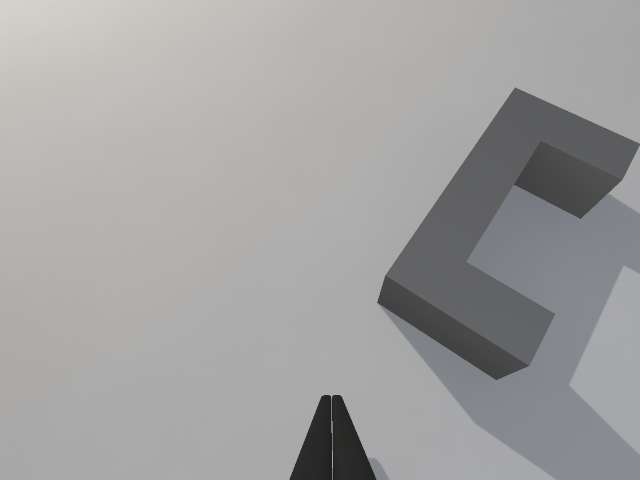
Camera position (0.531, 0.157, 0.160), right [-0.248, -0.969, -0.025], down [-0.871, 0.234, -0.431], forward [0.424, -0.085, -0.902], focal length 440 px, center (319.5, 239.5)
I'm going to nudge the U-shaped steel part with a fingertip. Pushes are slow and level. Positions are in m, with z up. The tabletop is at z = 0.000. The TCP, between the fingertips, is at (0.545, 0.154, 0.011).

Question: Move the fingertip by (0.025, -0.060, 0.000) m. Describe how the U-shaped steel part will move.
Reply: It slides, and turns counterclockwise by about 10° (seen from above).

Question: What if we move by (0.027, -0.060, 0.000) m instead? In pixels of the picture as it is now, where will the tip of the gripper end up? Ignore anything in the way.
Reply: (474, 277)
